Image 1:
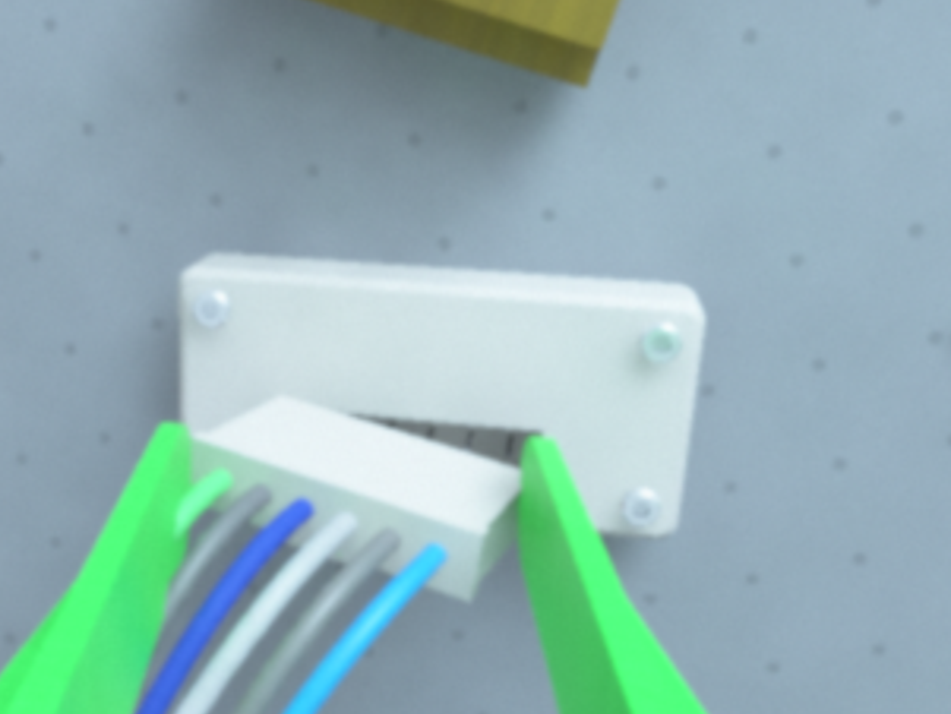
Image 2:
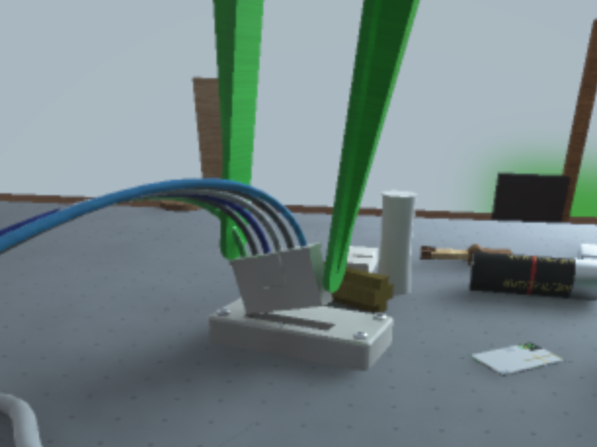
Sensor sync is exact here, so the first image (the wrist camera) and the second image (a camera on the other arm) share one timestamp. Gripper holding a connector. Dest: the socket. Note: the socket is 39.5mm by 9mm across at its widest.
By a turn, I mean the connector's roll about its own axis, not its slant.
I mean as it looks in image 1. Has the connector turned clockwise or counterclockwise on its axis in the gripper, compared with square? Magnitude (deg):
clockwise, 7°
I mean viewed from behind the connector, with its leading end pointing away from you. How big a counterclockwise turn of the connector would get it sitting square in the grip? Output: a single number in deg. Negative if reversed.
7
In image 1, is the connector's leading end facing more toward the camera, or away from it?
away
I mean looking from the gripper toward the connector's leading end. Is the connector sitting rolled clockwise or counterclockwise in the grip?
clockwise
